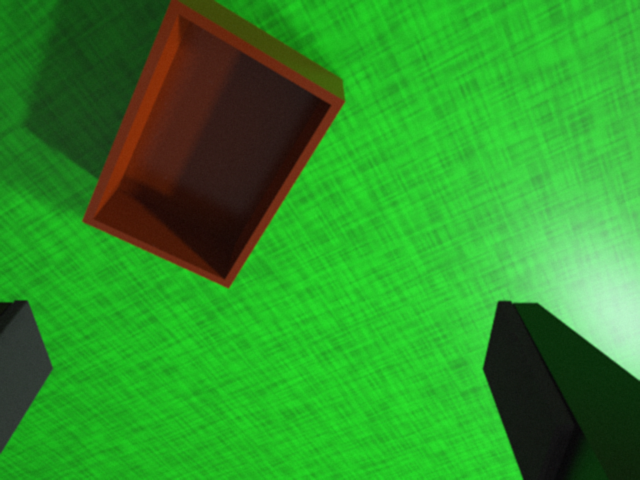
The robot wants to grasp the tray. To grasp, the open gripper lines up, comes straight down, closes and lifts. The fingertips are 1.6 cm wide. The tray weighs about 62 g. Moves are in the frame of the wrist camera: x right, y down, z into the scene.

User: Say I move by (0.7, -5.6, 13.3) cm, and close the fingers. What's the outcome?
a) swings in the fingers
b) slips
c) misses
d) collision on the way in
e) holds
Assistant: e
